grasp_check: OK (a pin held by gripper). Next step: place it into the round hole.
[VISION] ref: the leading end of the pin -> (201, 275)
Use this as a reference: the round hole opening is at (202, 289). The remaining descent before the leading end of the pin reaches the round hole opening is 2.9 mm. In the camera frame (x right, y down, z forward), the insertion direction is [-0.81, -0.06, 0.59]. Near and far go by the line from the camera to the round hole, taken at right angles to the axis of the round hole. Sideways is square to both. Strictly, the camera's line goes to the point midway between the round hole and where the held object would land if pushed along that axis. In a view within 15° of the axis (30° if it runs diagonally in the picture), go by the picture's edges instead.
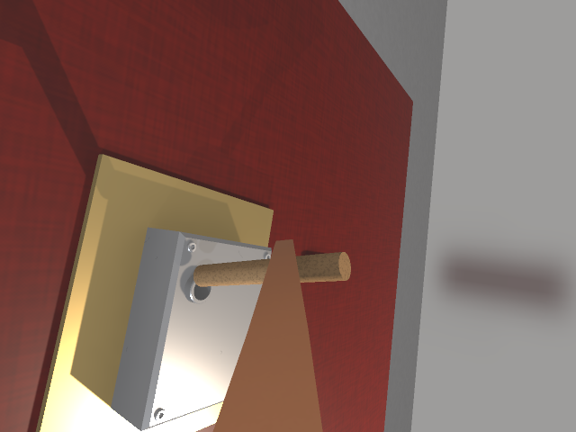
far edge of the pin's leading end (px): (209, 277)
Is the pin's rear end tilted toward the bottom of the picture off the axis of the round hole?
no
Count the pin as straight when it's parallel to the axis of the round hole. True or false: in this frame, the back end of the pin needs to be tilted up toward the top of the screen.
False
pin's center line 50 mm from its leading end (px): (307, 268)
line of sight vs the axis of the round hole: 42°
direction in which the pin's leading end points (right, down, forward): [-0.83, 0.14, 0.54]
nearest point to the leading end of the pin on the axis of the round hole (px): (207, 290)
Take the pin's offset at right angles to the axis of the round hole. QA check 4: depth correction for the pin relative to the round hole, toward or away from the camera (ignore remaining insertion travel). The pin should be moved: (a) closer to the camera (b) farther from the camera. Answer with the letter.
b
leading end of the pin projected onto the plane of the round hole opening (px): (197, 274)
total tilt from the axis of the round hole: 12°
